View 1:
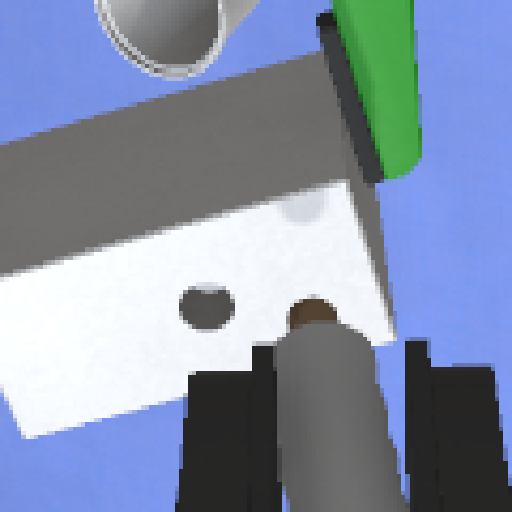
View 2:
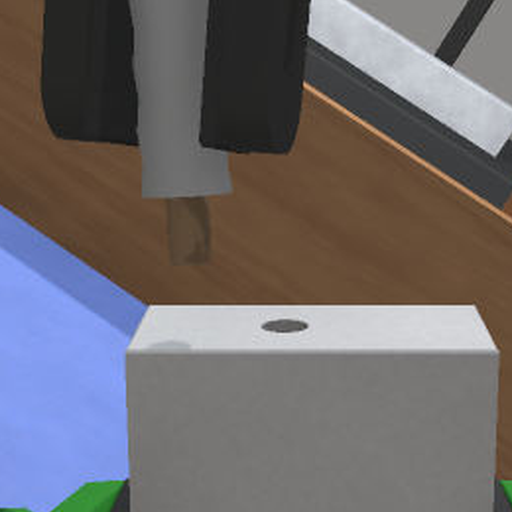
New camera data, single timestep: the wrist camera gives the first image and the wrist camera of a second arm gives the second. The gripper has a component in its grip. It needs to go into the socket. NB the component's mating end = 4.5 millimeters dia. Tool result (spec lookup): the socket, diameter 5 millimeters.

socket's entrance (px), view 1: (206, 307)
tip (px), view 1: (311, 316)
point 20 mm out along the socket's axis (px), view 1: (201, 429)
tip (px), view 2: (191, 263)
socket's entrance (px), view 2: (284, 325)
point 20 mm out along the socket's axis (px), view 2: (283, 138)
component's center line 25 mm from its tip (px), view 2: (176, 21)
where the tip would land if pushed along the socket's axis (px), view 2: (192, 325)
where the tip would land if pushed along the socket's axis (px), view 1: (309, 278)
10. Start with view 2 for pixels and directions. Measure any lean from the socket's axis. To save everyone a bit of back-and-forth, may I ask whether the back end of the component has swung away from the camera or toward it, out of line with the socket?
Away
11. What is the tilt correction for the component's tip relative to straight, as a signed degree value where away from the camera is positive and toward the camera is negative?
+7°
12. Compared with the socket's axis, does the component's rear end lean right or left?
left
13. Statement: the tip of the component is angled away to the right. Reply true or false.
true
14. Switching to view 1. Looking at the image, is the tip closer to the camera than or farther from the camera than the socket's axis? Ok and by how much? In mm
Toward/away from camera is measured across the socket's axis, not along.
closer, 2.9 mm
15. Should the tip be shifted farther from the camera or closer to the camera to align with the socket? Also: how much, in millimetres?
farther, 2.9 mm
